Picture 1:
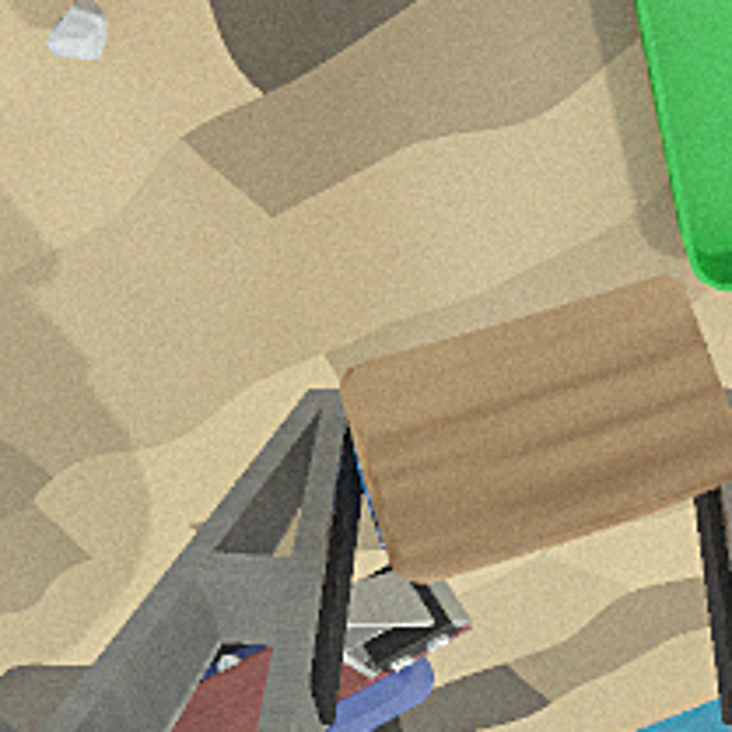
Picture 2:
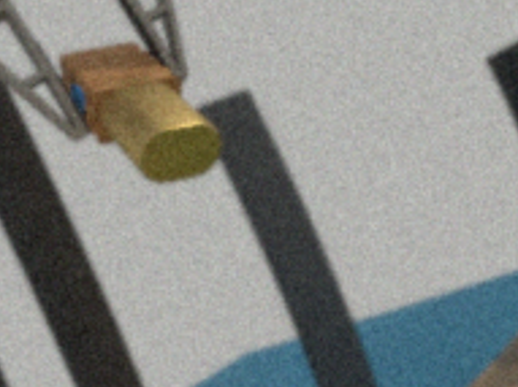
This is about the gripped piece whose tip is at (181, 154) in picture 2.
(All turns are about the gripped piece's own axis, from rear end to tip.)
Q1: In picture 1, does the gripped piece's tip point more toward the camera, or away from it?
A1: away
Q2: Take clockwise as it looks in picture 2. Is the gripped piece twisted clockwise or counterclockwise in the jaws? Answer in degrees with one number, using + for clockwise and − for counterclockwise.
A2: 18
